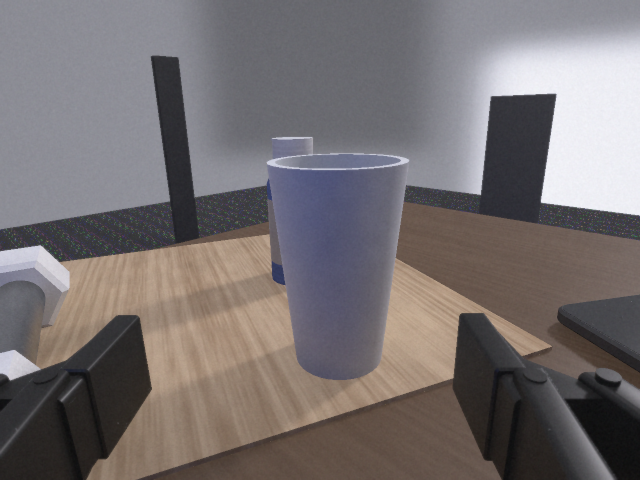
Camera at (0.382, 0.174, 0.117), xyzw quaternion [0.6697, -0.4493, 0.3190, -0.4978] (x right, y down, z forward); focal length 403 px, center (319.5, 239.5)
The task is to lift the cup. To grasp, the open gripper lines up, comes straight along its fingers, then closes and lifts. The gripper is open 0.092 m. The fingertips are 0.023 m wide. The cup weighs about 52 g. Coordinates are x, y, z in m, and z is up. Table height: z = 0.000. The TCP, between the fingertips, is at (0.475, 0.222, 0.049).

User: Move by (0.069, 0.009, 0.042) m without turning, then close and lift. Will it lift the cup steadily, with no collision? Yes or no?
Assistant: Yes

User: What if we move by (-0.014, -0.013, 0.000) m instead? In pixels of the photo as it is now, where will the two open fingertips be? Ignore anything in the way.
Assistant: (144, 392) and (504, 391)

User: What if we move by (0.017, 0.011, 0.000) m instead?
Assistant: (160, 321) and (427, 320)

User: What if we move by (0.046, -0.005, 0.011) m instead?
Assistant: (242, 269) and (482, 266)

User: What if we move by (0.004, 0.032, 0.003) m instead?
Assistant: (81, 321) and (354, 319)
